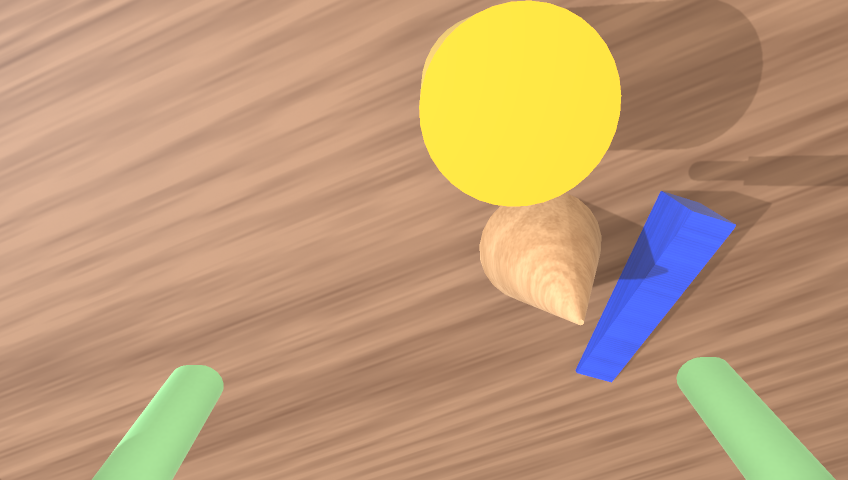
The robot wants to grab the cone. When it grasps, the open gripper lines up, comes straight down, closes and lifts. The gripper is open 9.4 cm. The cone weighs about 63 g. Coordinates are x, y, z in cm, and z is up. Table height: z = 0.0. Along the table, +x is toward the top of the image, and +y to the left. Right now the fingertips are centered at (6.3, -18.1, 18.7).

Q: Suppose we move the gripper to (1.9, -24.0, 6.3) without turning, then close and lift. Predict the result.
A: It's held firmly, and lifts cleanly.

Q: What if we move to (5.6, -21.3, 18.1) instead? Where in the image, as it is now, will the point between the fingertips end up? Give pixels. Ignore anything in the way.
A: (595, 388)

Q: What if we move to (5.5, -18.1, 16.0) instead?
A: (444, 342)

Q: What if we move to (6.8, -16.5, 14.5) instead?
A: (387, 274)

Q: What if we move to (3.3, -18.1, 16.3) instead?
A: (443, 420)

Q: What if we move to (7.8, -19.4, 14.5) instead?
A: (492, 238)

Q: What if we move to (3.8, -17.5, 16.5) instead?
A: (420, 411)
